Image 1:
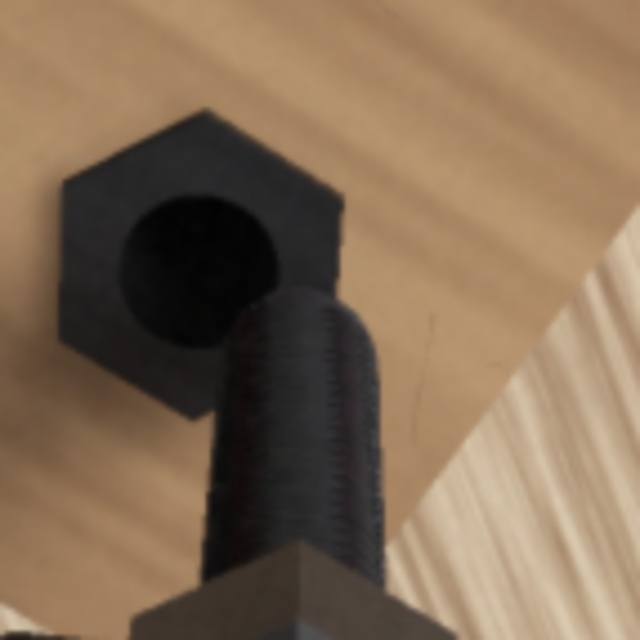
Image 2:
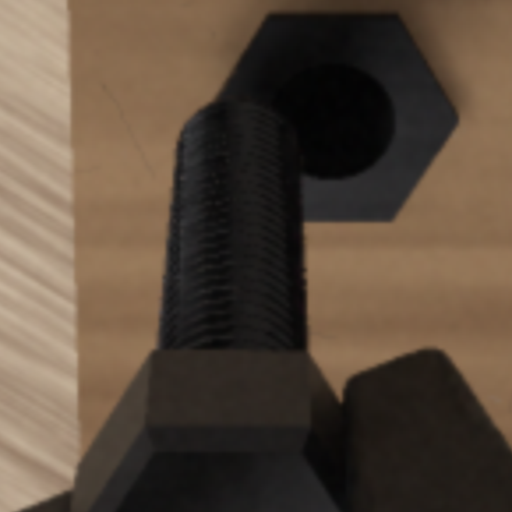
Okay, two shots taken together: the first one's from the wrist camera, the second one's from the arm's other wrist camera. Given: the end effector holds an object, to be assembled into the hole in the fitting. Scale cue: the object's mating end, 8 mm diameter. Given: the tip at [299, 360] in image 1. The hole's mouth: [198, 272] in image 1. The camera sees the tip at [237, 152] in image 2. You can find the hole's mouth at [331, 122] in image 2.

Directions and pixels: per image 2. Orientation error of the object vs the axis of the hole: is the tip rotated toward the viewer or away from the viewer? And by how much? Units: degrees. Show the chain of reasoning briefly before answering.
Tip at [237, 152]
30 mm back along its center line: [231, 404]
If it were straight, that would be at [239, 412]
The difference has a component of 7.7 px toward the viewer
At about 17.64 px/mm, that's 7.7 / 17.64 = 0.4 mm
Its tail end leans asin(0.4 / 30) = 1° that way, so its tip points away from the viewer
Answer: 1° away
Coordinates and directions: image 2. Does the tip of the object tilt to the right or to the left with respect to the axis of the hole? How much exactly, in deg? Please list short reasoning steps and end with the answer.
Tip at [237, 152]
30 mm back along its center line: [231, 404]
If it were straight, that would be at [239, 412]
The difference has a component of 7.1 px to the left
At about 20.27 px/mm, that's 7.1 / 20.27 = 0.4 mm
Its tail end leans asin(0.4 / 30) = 1° that way, so its tip points to the right
Answer: 1° right
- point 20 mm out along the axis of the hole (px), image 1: [178, 421]
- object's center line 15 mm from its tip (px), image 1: [295, 485]
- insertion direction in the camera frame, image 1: [0.04, -0.47, 0.88]
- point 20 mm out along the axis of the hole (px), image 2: [347, 271]
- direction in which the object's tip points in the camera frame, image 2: [0.01, -0.32, 0.95]
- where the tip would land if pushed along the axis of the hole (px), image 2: [237, 124]
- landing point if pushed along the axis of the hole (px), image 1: [300, 331]
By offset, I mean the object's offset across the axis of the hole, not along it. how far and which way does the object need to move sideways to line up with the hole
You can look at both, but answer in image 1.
5.4 mm left
